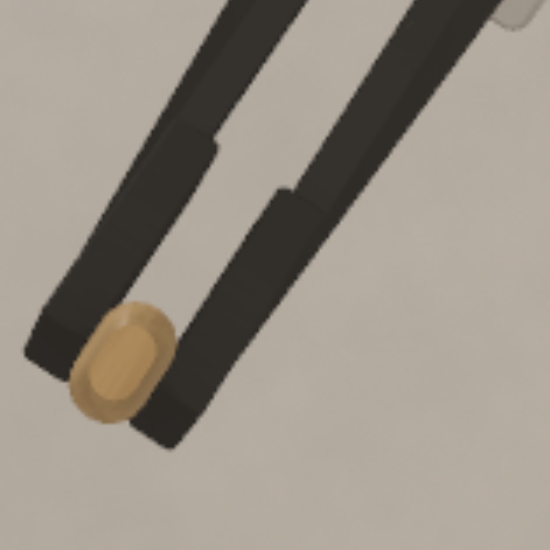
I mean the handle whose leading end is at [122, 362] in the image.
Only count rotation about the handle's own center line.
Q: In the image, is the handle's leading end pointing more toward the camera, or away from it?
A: Toward
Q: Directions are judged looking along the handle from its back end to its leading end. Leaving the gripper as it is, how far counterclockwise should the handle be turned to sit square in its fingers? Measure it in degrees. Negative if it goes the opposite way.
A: 0
